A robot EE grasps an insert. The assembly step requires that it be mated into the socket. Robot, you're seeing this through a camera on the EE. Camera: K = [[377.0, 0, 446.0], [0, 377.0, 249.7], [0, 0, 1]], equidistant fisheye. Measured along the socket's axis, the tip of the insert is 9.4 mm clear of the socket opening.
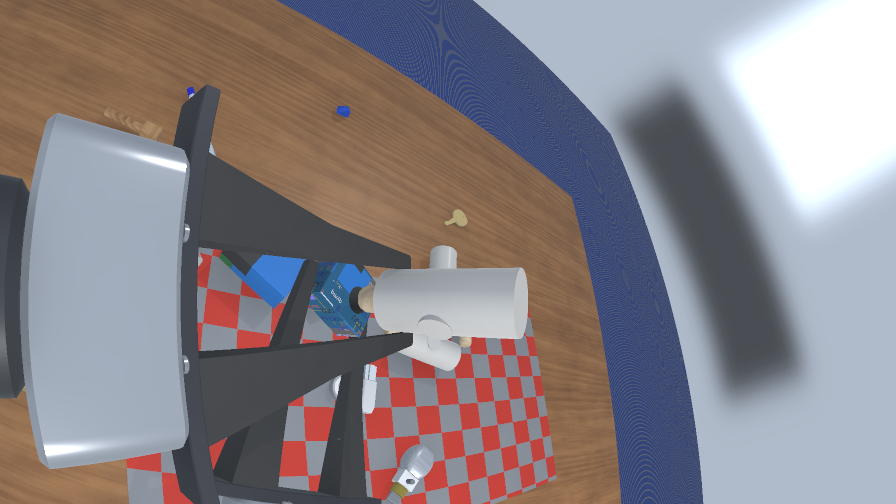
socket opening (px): (358, 300)
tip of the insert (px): (364, 298)
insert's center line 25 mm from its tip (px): (404, 300)
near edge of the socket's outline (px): (349, 300)
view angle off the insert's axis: 55 degrees
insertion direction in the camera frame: [-0.89, 0.08, 0.45]
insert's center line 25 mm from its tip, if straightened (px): (402, 298)
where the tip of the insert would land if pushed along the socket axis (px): (351, 298)
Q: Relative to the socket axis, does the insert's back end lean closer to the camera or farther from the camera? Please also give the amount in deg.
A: 4 degrees farther
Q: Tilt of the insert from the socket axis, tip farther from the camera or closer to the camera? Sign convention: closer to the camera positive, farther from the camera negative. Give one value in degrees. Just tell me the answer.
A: 4
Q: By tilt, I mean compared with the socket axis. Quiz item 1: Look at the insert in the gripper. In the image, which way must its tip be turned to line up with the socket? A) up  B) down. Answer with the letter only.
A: B
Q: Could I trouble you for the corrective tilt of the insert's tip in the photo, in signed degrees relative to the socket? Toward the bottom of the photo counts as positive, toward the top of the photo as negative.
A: +3°
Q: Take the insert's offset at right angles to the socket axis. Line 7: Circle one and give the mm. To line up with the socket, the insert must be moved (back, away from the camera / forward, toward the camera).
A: Back, away from the camera, 5.9 mm
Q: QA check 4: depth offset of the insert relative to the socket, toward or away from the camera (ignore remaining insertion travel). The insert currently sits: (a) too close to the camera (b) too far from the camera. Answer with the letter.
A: a
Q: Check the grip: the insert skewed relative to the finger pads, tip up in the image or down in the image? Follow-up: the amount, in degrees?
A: 3 degrees up
